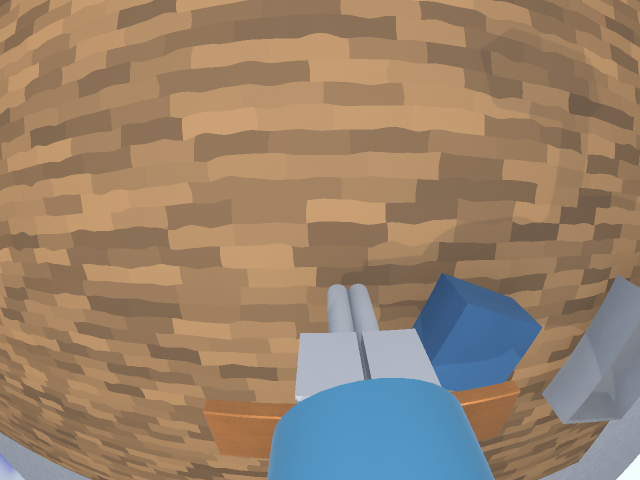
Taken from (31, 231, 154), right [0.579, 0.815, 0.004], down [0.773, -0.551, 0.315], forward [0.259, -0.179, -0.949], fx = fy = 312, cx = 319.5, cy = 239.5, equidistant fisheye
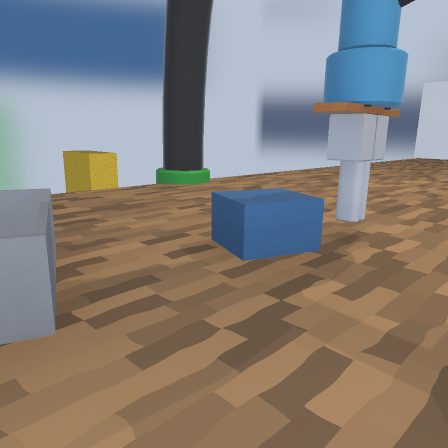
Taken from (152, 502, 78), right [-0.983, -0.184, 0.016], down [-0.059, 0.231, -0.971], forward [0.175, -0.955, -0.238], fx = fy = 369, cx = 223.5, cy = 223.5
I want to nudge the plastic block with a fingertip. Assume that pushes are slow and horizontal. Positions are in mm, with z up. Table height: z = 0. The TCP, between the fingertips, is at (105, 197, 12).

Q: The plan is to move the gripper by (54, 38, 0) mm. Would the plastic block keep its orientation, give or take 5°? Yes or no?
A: Yes
